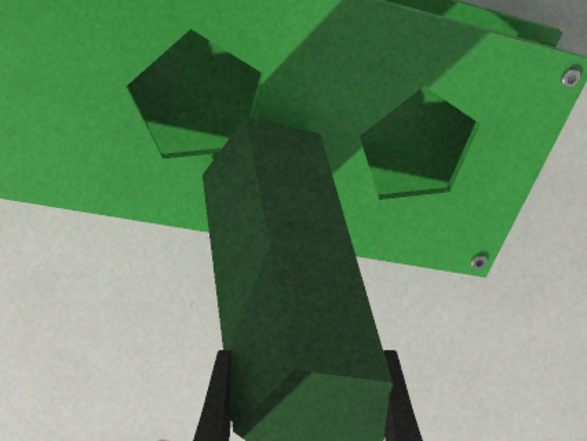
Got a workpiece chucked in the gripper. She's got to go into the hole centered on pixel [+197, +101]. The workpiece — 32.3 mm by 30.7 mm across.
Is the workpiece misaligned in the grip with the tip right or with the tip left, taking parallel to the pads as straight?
left
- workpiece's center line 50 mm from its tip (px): [294, 300]

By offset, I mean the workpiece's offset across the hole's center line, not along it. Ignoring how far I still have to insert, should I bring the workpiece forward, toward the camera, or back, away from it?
I should bring it forward.

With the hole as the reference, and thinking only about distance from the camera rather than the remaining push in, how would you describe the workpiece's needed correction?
Closer to the camera
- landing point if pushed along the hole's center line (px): [264, 162]

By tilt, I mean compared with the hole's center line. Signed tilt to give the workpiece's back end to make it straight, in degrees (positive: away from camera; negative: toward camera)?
-6°

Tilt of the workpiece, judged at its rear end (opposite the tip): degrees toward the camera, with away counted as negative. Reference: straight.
-6°
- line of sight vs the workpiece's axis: 35°

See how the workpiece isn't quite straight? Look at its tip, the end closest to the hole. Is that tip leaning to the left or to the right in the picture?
Right
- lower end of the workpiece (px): [267, 170]
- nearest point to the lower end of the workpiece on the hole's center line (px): [199, 109]

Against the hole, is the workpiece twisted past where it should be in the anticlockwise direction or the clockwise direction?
anticlockwise
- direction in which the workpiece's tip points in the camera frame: [-0.15, -0.74, 0.65]
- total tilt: 7°
